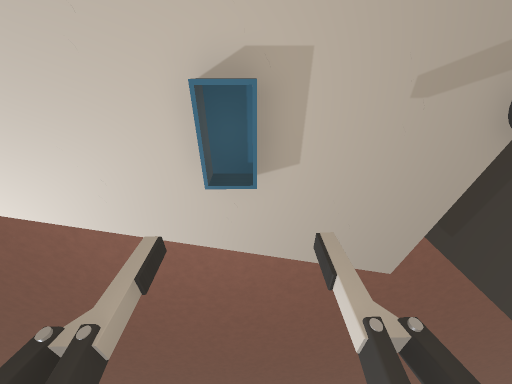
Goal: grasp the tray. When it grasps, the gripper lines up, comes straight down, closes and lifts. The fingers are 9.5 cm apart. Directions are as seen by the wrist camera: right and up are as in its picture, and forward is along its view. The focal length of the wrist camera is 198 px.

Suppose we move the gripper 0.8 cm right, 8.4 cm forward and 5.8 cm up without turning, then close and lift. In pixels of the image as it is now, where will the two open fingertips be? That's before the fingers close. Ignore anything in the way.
(208, 168) and (298, 166)

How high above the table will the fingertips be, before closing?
2.1 cm

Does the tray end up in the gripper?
No.

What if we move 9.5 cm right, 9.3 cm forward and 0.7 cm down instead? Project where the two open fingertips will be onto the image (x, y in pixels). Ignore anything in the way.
(289, 228) and (375, 226)

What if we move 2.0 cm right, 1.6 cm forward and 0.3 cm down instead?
(203, 241) and (335, 238)

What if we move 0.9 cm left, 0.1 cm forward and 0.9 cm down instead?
(151, 258) and (300, 254)

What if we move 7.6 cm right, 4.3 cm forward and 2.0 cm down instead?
(277, 253) and (388, 250)

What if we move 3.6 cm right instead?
(220, 243) and (370, 240)

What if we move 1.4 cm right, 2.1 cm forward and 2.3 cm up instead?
(197, 205) and (325, 202)

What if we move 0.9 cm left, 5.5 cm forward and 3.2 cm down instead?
(182, 263) and (287, 260)

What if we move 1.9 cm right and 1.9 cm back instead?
(183, 253) and (360, 248)
